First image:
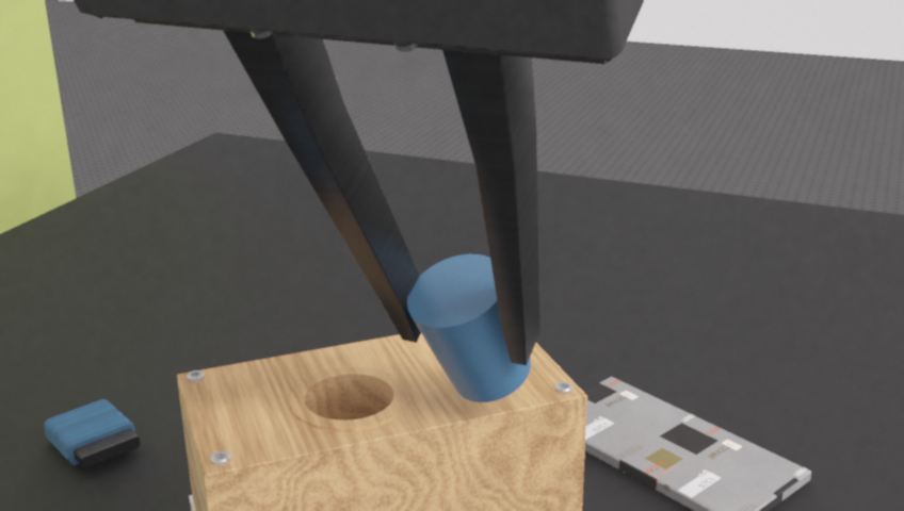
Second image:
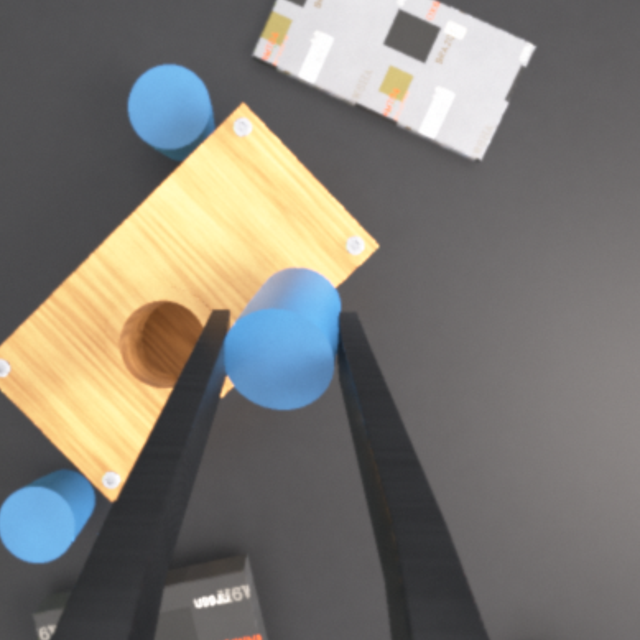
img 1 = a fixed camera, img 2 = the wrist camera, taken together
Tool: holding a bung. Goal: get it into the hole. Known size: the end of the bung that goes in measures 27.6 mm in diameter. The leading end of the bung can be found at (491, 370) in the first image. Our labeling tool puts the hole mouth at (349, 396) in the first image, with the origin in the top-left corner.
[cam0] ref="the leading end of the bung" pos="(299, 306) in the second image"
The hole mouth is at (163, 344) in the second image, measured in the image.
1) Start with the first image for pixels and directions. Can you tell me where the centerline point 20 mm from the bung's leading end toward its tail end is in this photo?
(471, 326)
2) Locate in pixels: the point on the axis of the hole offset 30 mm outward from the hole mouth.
(344, 310)
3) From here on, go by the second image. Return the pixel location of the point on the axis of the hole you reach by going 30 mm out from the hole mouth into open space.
(144, 351)
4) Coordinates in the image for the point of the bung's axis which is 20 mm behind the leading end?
(287, 335)
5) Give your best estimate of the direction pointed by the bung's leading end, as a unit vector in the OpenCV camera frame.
[0.20, -0.46, 0.87]
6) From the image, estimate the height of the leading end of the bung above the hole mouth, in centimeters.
1.2 cm
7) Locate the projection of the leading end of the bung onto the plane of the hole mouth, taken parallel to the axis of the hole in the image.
(298, 305)
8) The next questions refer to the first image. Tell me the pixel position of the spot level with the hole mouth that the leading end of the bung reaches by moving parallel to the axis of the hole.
(491, 404)
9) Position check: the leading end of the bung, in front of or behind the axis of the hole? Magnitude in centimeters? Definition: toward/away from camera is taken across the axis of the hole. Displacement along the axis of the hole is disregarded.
In front, 0.8 cm
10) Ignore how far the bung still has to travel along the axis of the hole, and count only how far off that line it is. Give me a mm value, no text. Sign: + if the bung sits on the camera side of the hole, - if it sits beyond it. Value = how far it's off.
8
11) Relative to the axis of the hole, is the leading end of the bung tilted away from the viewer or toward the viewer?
Away
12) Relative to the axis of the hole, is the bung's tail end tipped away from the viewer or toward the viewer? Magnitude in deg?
Toward, 17°
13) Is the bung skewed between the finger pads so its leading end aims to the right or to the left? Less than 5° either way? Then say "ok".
Right
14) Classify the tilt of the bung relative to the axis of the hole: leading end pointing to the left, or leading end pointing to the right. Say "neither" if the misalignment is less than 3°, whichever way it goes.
Right
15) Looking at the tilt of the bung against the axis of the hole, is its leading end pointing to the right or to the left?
Right
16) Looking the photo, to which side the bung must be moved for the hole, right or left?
Left
